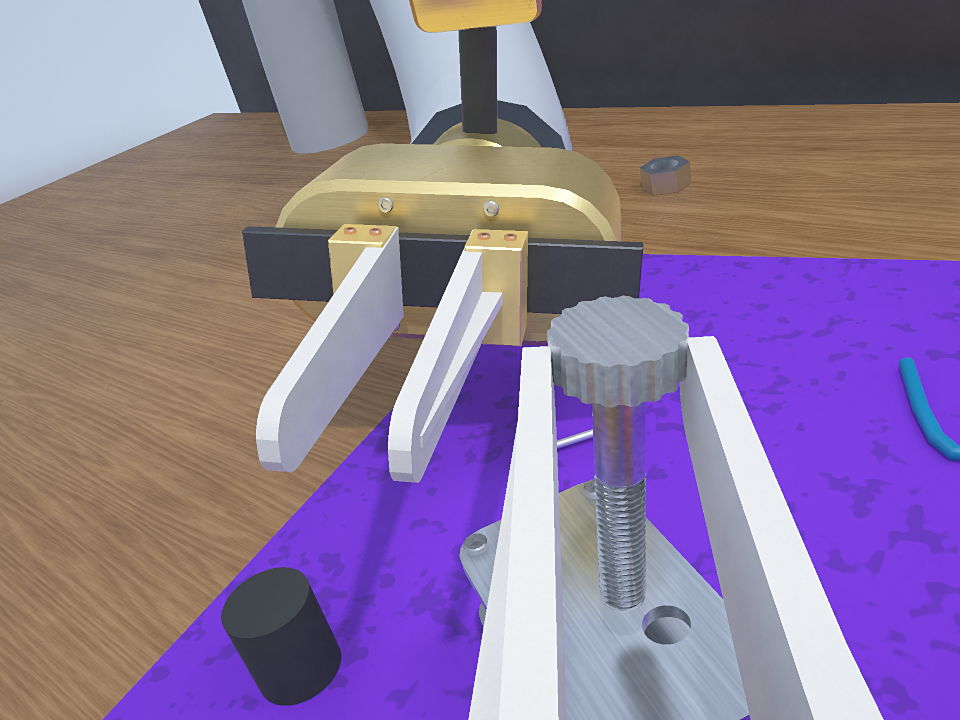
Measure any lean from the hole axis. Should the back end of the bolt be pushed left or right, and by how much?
Left, 7°

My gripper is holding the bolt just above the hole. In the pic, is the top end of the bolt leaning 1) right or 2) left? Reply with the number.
1

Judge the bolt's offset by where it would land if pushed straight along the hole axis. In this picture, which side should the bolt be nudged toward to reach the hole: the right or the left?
It should be nudged toward the right.
